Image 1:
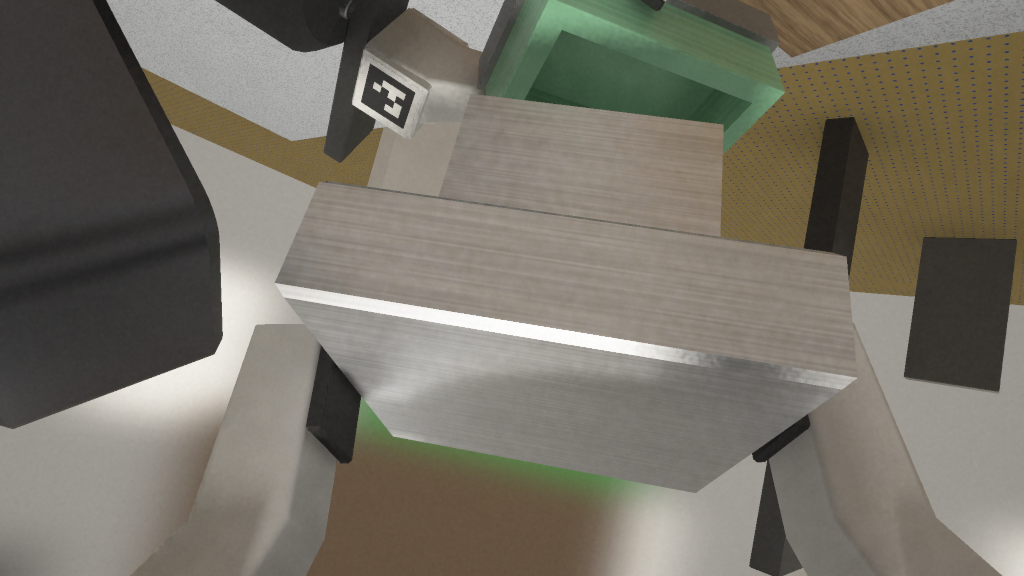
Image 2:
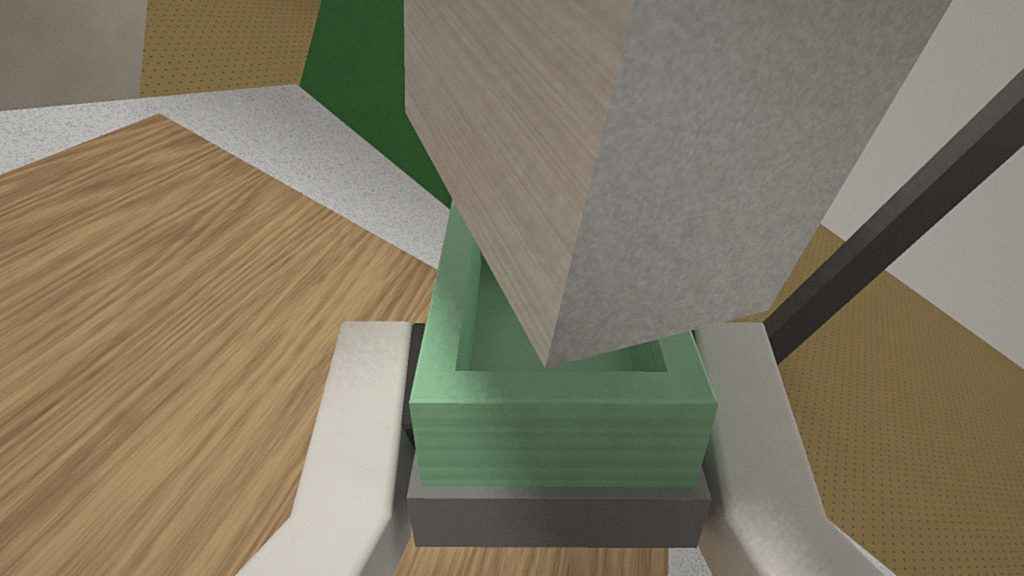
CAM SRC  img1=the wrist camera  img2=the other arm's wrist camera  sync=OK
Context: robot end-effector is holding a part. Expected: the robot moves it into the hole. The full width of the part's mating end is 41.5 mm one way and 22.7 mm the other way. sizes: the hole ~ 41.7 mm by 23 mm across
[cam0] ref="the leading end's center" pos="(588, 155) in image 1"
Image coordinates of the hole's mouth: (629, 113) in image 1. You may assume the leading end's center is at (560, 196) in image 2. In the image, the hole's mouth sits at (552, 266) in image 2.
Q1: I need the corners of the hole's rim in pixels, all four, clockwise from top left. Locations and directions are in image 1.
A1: (561, 29), (752, 103), (681, 176), (511, 123)

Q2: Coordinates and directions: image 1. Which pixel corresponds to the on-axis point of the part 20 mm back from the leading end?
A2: (572, 248)

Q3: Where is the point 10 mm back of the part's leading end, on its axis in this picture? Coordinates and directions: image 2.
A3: (578, 110)

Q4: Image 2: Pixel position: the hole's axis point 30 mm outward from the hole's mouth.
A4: (562, 32)

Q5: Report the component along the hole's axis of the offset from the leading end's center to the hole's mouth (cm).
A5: 1.6

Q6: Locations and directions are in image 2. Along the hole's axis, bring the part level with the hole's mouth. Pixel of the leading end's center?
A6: (555, 314)

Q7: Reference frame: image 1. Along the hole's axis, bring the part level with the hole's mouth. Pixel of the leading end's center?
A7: (583, 96)

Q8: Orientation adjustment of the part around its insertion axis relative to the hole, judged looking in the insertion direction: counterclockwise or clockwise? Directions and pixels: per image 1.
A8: clockwise

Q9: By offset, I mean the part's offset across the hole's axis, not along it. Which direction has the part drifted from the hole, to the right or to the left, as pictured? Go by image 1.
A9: It has drifted to the left.

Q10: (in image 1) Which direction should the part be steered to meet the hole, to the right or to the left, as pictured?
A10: It should be steered to the right.

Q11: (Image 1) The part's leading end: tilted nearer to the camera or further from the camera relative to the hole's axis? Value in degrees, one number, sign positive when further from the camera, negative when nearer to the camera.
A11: -1

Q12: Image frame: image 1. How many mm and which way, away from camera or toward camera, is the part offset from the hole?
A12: 6 mm toward the camera.

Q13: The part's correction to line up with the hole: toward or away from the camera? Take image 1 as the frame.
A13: Away

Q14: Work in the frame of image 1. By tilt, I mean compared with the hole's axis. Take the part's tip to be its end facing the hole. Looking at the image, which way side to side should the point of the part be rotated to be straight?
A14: Left

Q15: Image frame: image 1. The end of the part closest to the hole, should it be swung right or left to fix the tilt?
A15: It should be swung left.

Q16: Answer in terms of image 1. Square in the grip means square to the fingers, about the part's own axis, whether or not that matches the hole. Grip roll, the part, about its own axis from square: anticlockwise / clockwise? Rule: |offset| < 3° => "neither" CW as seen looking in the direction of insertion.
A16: neither
